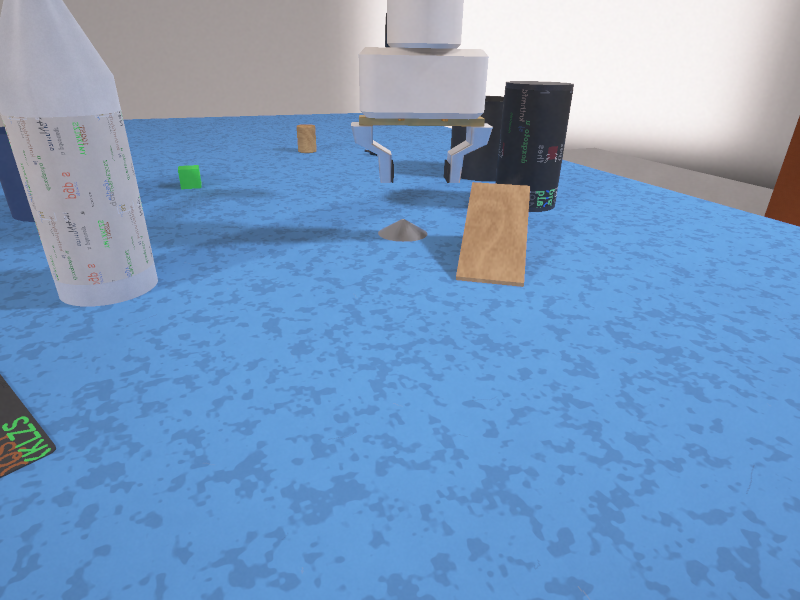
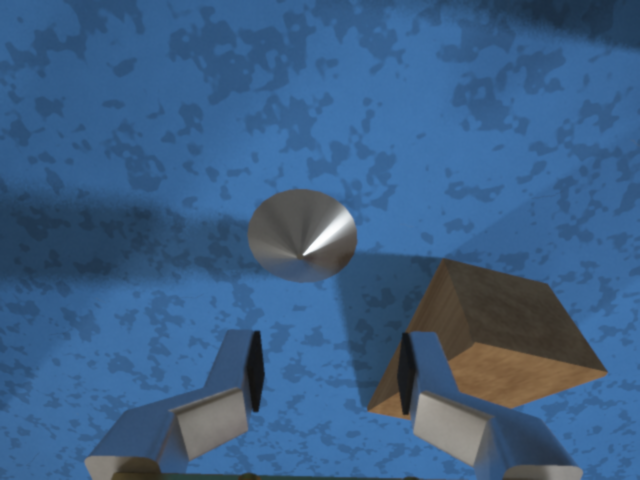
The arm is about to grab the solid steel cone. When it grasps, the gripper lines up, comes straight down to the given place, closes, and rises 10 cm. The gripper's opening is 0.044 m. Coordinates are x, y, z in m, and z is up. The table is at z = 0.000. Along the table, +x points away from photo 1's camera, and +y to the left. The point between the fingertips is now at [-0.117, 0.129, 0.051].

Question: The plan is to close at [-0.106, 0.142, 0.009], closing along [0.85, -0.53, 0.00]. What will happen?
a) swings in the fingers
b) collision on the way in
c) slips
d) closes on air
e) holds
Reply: c
